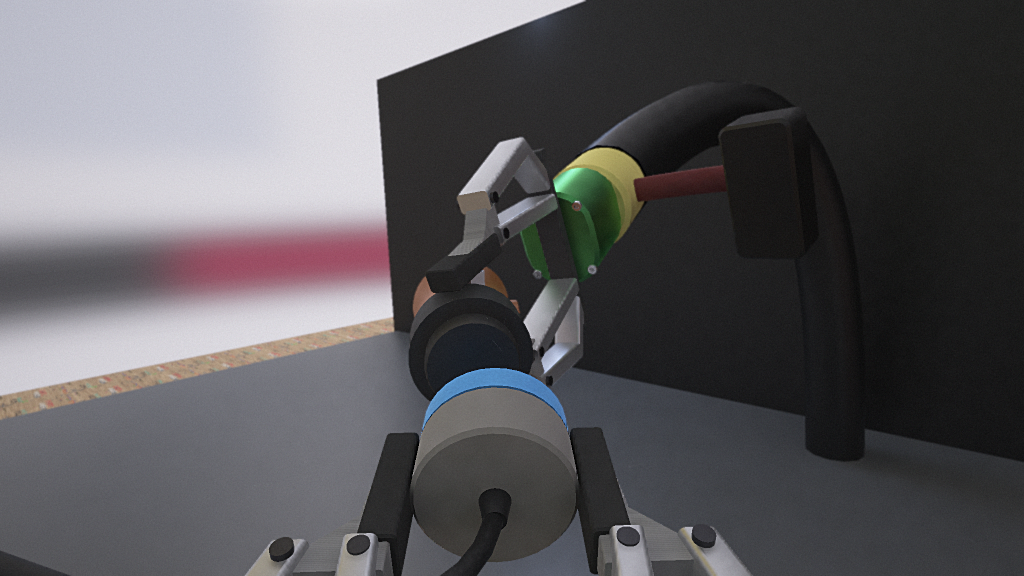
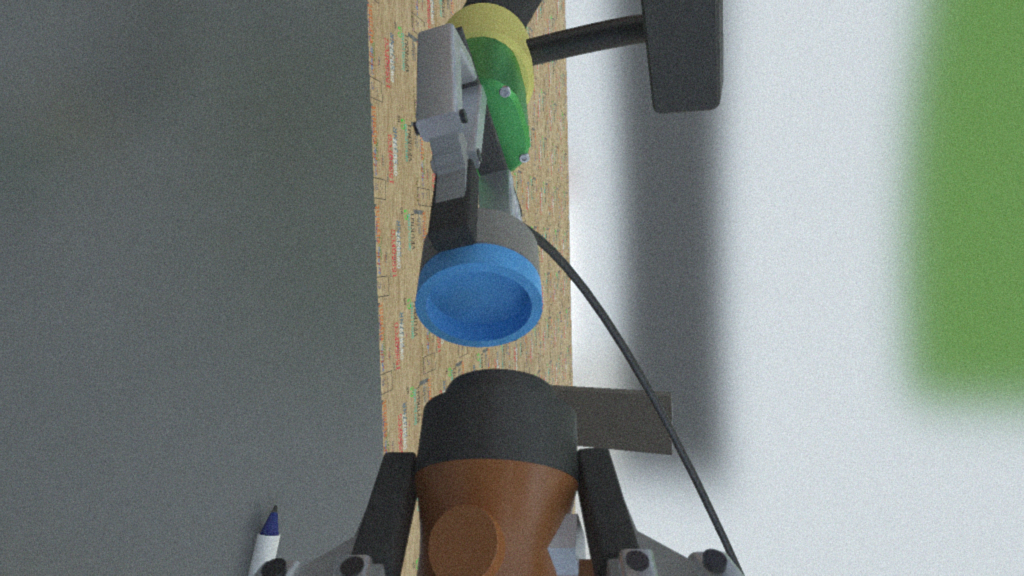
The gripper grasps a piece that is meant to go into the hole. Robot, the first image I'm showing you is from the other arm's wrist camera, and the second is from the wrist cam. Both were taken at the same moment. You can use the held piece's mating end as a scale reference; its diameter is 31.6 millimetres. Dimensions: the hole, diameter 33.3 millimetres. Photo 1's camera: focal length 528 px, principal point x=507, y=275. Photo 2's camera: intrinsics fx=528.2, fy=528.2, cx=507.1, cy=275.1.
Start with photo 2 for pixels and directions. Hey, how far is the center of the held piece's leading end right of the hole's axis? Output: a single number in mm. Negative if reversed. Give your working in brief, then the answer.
Tip at x=500, y=392, hole at x=479, y=308
Gap along the axis ≈ 27.0 mm
Pushed straight in, it lands at x=500, y=319
Its miss has a component of 21.1 px right
Scale that way ≈ 3.14 px/mm
Offset = 21.1 / 3.14 = 6.7 mm
Answer: +6.7
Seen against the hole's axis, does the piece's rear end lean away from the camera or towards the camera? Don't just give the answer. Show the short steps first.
Tip at x=500, y=392
30 mm back along its center line: x=495, y=503
If it were straight, that would be at x=502, y=497
The difference has a component of 7.2 px away from the camera
At about 1.6 px/mm, that's 7.2 / 1.6 = 4.5 mm
Its rear end leans asin(4.5 / 30) = 9° that way, so its tip points towards the camera
Answer: Away
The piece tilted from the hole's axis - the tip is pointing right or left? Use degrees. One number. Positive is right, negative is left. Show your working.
Tip at x=500, y=392
30 mm back along its center line: x=495, y=503
If it were straight, that would be at x=502, y=497
The difference has a component of 6.4 px left
At about 4.01 px/mm, that's 6.4 / 4.01 = 1.6 mm
Its rear end leans asin(1.6 / 30) = 3° that way, so its tip points right
Answer: +3
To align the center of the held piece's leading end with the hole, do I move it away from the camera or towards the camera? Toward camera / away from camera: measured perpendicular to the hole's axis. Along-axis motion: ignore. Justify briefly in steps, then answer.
Photo 2: tip at x=500, y=392, hole at x=479, y=308
Photo 1: tip at x=473, y=366, hole at x=495, y=430
Let g be the gap along the axis, d the offset away from photo 2's camera, and s the offset to the right in photo 2
s ≈ 6.7 mm
In photo 2 it looks 23.6 mm out along the axis: 0.75 g + 0.66 d - 0.02 s = 23.6
In photo 1 it looks -7.1 mm across the axis (right is positive): -0.95 d - 0.32 s = -7.1
Solving: g = 27.1 mm, d = 5.2 mm
Answer: Towards
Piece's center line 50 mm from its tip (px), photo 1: x=463, y=316
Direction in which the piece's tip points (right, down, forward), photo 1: [0.15, 0.25, -0.96]
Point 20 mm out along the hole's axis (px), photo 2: x=477, y=361
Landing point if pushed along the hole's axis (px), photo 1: x=469, y=416
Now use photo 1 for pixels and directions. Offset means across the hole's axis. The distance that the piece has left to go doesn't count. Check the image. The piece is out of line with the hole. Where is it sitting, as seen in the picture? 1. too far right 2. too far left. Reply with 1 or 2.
2
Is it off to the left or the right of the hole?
left
